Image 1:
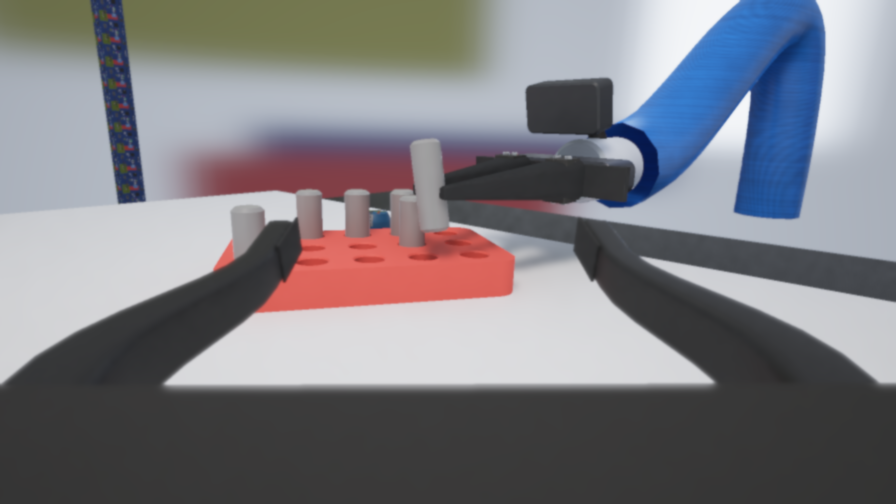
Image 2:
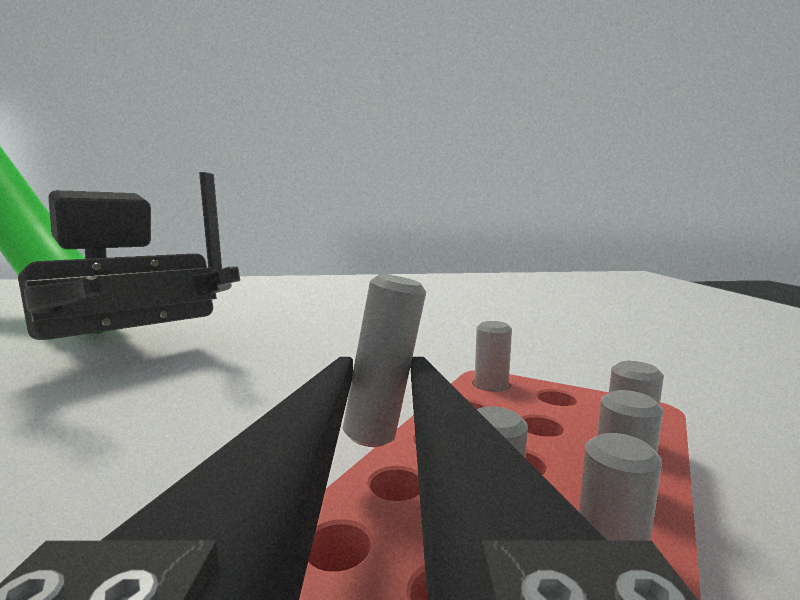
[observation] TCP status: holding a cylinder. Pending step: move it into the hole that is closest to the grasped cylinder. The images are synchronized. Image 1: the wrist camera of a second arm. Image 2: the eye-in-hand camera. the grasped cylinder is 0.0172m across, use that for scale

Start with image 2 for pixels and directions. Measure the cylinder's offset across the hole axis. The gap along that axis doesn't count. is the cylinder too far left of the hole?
yes
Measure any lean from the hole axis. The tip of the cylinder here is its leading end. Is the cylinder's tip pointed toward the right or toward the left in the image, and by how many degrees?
Toward the left, 11.2°
